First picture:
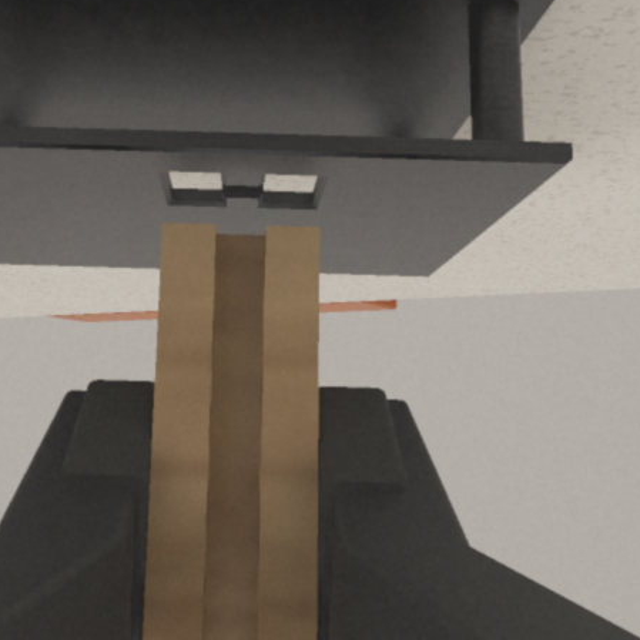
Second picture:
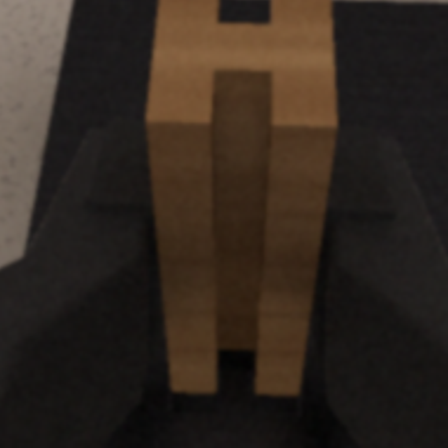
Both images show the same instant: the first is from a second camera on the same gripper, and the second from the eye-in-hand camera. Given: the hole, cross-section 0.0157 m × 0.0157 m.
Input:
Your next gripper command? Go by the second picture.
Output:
It's lined up and straight, so push it straight in.
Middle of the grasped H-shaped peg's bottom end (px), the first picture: (240, 238)
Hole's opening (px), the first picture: (242, 192)
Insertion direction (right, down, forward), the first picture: [0.03, -0.96, 0.27]
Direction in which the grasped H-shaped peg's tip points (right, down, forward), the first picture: [0.03, -0.96, 0.27]
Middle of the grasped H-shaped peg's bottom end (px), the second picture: (237, 329)
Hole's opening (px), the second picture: (236, 345)
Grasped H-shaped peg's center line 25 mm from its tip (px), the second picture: (239, 235)
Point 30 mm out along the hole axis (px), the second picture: (239, 234)
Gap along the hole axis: 0.0050 m
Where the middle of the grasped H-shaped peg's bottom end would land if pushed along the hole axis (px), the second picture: (236, 345)
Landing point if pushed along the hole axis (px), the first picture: (242, 192)
